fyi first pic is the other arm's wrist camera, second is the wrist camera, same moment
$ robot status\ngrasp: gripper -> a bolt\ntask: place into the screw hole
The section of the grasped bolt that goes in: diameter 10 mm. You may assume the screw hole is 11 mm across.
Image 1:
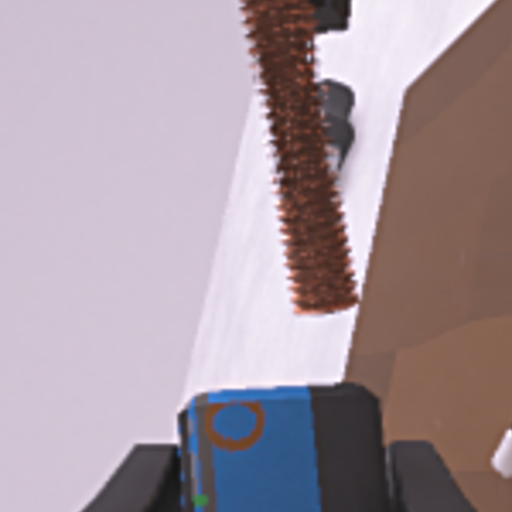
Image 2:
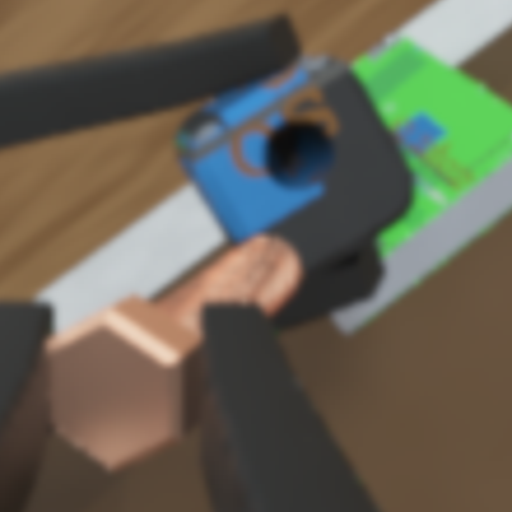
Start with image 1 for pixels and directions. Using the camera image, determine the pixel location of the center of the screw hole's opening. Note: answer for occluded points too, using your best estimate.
[252, 404]
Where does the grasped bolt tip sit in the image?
[326, 308]
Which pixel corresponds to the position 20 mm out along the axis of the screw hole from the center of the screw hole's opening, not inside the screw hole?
[241, 275]
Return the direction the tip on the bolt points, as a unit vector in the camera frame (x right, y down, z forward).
[0.16, 0.93, 0.33]
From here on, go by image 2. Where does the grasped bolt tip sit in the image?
[267, 270]
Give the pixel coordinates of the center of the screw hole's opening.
[298, 154]
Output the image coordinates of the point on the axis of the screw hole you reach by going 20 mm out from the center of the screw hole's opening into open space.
[325, 163]
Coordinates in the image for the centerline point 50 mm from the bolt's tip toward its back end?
[126, 380]
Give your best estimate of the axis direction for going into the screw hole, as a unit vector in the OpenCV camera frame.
[-0.09, -0.16, 0.98]
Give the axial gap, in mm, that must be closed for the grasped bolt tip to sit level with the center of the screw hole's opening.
10.5 mm
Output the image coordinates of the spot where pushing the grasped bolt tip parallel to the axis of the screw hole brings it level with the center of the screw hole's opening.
[257, 259]
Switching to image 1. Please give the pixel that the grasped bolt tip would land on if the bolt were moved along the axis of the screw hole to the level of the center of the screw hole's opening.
[333, 381]
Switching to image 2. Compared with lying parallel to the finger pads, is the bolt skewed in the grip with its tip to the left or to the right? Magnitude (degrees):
Right, 21.6 deg
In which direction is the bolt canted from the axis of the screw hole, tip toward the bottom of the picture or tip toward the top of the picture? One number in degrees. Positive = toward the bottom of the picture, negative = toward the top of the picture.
-5.7
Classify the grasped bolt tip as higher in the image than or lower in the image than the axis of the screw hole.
Lower
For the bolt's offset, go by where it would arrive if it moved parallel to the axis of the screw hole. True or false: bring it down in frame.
False
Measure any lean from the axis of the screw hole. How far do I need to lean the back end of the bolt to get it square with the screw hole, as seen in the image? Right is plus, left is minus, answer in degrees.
26.5°
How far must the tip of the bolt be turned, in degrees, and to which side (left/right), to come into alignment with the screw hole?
26.5 degrees, left
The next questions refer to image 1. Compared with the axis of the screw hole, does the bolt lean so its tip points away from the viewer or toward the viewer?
Away
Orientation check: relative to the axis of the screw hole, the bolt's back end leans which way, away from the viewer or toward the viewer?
Toward
